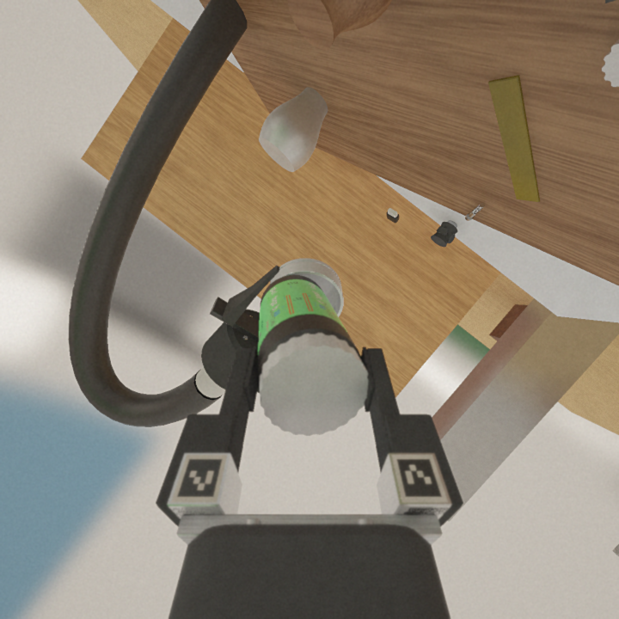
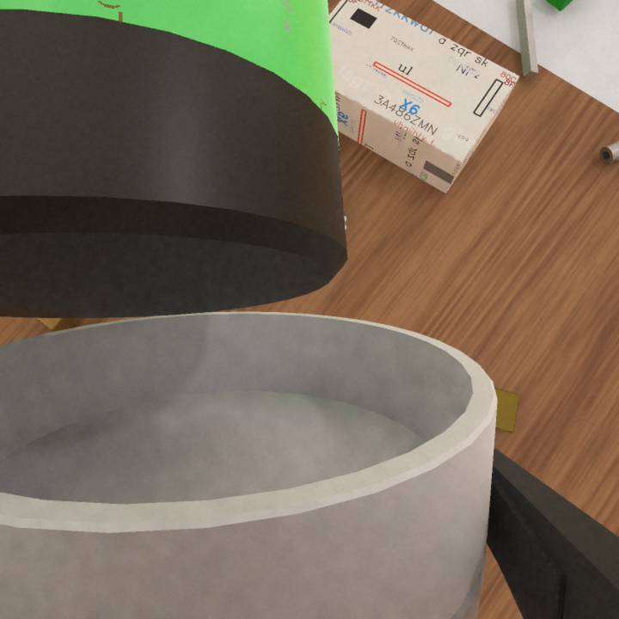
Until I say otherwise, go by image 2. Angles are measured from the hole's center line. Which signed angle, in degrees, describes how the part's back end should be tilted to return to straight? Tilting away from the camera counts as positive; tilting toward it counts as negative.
-18°

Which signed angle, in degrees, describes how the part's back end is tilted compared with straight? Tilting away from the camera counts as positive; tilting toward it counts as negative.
+18°

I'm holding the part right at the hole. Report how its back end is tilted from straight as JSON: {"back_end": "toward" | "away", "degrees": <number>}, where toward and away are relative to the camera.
{"back_end": "away", "degrees": 18}

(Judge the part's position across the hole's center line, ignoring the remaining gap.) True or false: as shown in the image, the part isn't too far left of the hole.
False
